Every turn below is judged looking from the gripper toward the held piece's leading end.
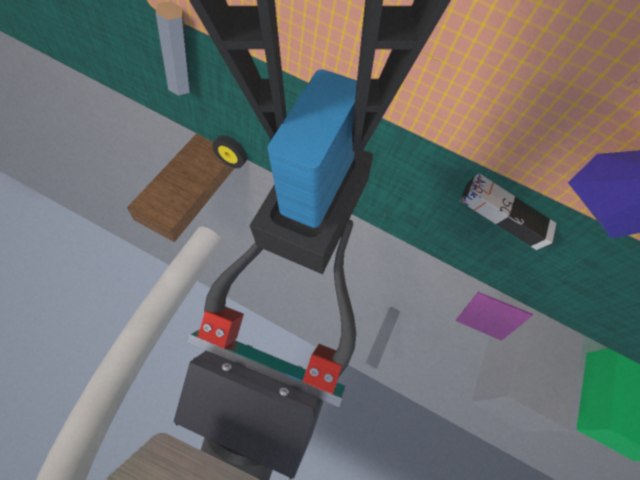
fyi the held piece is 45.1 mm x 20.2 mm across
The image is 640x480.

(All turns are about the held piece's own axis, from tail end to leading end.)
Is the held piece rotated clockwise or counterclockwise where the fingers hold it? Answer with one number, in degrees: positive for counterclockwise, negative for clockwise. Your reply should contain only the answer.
-24.6

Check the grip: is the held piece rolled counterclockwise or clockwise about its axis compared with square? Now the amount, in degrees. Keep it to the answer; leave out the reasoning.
clockwise, 24.6°
